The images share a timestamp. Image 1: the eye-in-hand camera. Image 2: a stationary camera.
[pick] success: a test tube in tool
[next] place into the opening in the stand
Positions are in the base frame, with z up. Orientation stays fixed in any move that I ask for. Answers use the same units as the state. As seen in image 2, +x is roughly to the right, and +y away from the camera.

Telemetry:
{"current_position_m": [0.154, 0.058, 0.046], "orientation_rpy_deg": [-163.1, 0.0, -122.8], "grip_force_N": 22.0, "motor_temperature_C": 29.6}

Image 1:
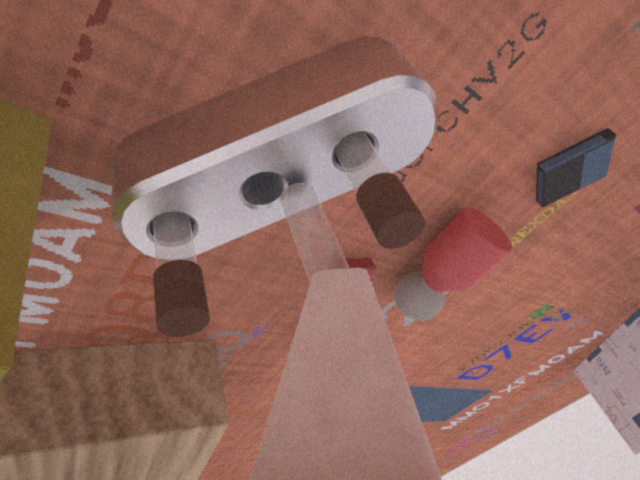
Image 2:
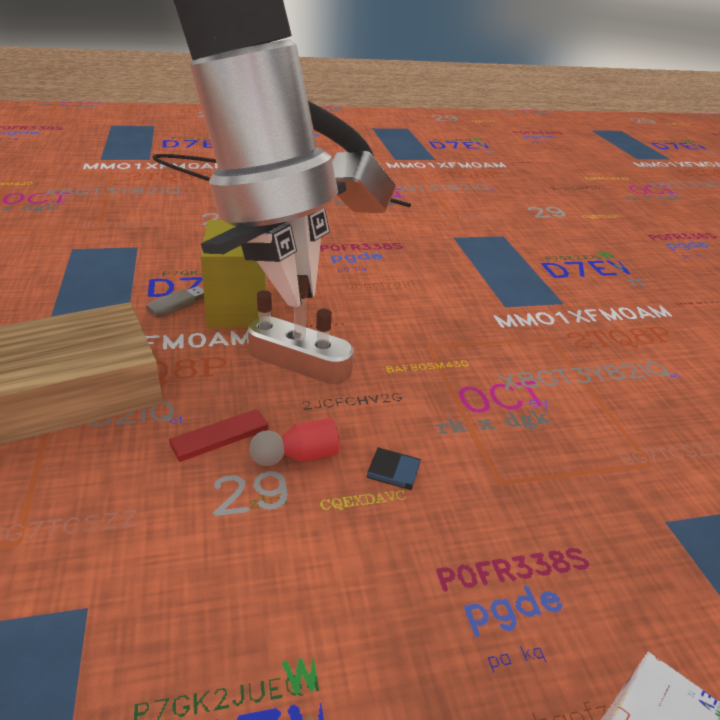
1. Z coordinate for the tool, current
0.046 m
